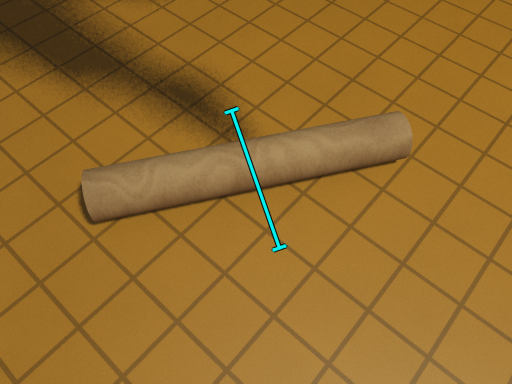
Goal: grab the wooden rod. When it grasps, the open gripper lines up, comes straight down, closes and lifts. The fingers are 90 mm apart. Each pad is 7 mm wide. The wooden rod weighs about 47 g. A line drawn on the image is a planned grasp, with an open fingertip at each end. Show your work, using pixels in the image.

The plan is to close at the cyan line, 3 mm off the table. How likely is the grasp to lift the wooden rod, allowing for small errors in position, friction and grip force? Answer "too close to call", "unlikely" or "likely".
Open fingertips: (231, 110) and (279, 247)
Way in: clear.
The fingers overlap it by 22 mm from their tips.
Width at the pads: 24 mm
Once gripped, the pads press on it head-on.
Weight: about 47 g
Center of mass: (253, 163), 1 mm horizontally from the middle of where it's gripped
The pads can hold that.
Answer: likely
